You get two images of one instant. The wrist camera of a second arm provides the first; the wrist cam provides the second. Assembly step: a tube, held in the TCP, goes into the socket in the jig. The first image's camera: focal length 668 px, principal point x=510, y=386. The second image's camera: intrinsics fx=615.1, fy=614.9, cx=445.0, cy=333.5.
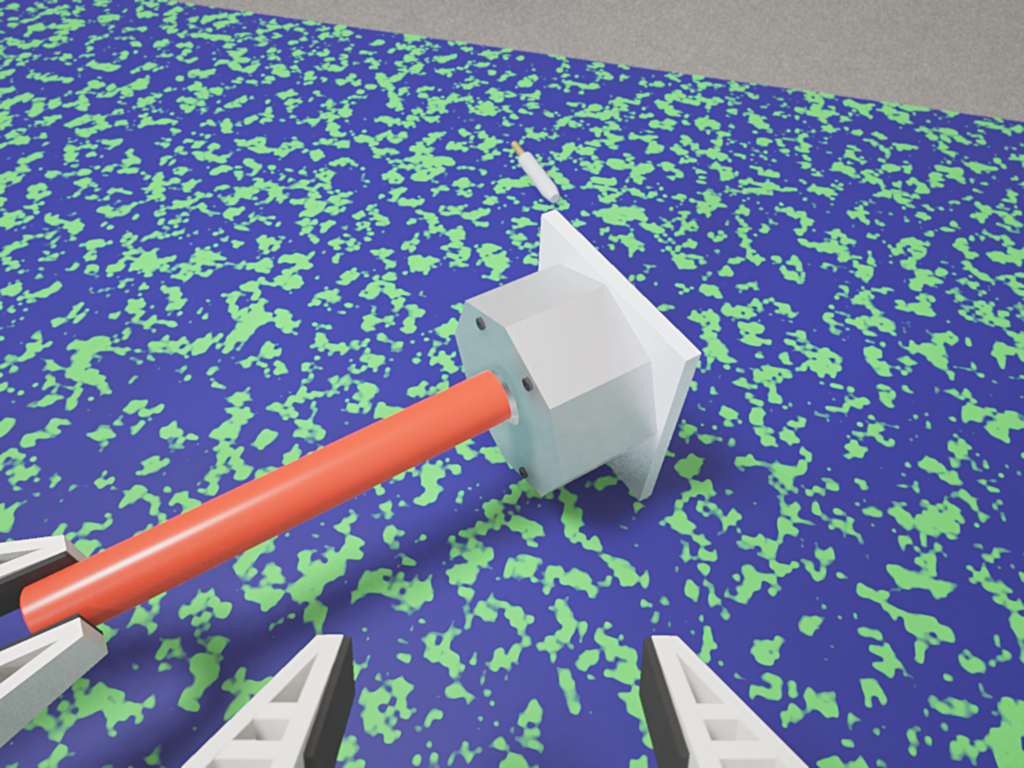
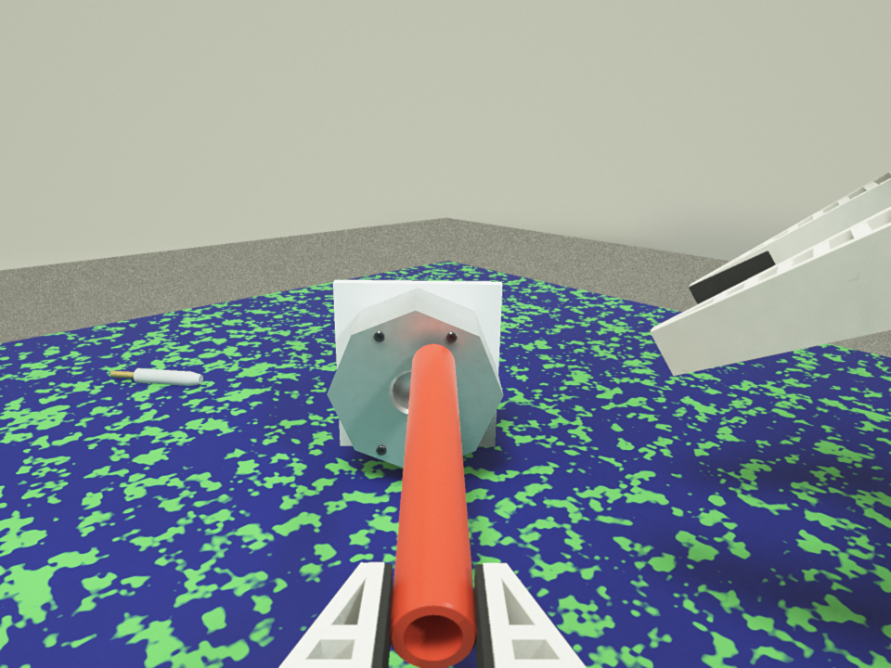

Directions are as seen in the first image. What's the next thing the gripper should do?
Move the tube 2 mm toward the bottom of the picture and 18 mm further from the camera. Then slide it straight in.
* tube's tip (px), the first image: x=497, y=395
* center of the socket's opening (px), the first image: x=503, y=397
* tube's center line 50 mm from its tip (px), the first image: x=355, y=464
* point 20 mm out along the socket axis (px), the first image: x=453, y=421
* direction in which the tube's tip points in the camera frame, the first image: [0.86, -0.42, 0.30]
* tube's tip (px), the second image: x=433, y=364
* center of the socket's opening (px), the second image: x=413, y=392
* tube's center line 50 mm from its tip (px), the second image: x=433, y=422
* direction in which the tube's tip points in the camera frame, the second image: [-0.02, -0.35, 0.94]
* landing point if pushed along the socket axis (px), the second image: x=433, y=358
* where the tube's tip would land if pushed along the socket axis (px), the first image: x=516, y=386
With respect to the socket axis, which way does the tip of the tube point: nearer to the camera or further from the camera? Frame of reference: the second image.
nearer
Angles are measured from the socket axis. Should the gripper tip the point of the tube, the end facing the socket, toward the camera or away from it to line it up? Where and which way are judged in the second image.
Away from it
